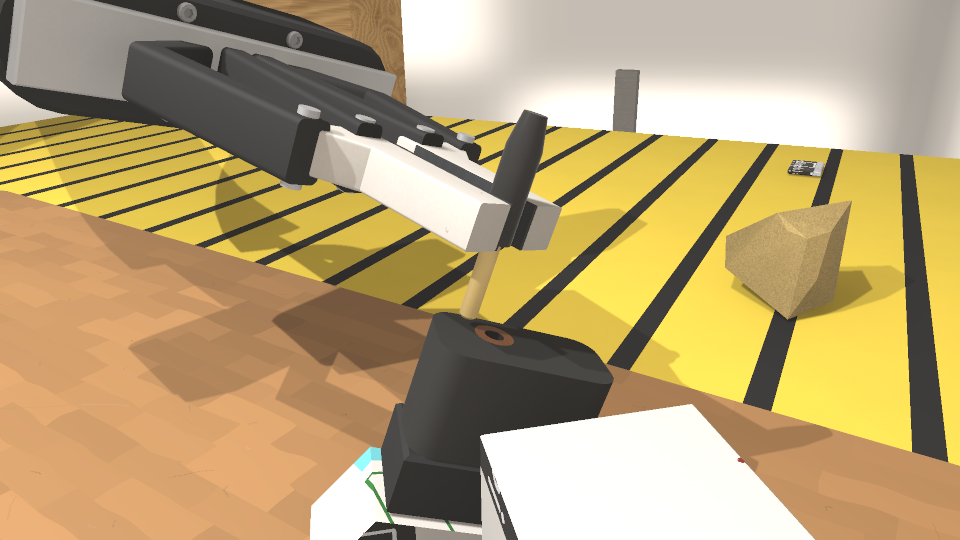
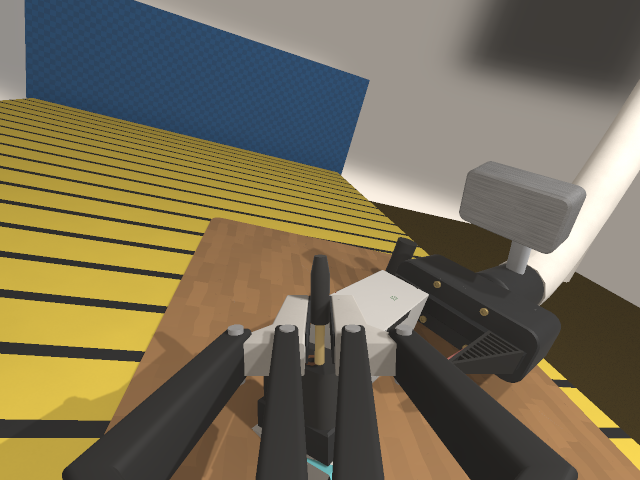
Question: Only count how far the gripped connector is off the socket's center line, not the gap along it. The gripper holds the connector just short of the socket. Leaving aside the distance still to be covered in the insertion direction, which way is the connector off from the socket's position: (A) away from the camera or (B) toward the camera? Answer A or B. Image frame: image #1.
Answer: A

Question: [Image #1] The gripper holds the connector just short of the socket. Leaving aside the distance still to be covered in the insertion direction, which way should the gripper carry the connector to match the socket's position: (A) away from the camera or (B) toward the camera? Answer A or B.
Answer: B

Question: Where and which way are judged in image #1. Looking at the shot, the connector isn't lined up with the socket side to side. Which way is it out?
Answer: Left

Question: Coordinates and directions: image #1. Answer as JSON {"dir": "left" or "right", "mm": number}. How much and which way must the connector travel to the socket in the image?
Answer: {"dir": "right", "mm": 7}
